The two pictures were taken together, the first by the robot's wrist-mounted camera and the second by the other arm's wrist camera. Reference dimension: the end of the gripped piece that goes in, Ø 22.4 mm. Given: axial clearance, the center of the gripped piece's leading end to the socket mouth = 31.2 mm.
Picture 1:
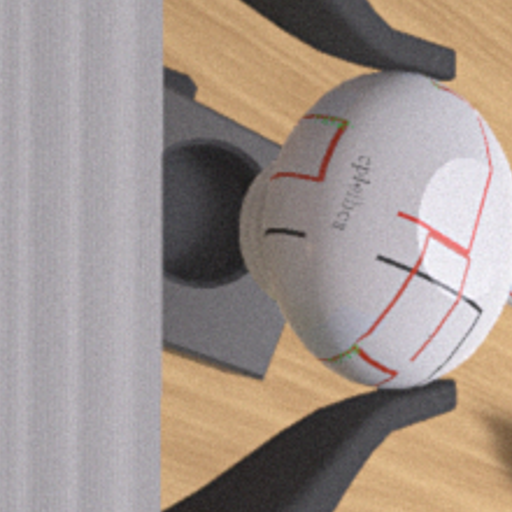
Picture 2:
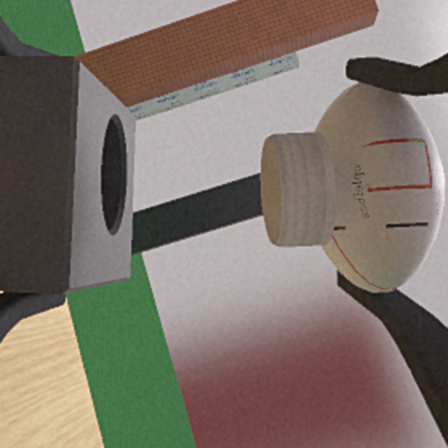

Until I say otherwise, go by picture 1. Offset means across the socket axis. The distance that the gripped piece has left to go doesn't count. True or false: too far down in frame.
True
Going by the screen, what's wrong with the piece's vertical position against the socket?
It's low
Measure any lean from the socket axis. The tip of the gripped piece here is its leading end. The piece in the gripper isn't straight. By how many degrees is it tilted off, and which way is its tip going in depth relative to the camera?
12°, tip toward the camera
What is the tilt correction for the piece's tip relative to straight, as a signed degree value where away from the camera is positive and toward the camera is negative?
+12°
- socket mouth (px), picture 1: (206, 213)
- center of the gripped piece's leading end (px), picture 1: (301, 229)
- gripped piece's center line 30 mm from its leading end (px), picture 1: (461, 228)
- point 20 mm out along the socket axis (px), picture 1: (264, 211)
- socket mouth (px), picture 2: (115, 174)
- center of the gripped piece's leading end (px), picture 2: (270, 190)
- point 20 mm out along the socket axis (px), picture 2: (213, 176)
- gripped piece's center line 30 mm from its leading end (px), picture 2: (420, 183)
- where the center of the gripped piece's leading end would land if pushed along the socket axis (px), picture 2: (115, 187)
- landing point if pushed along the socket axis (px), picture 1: (206, 230)
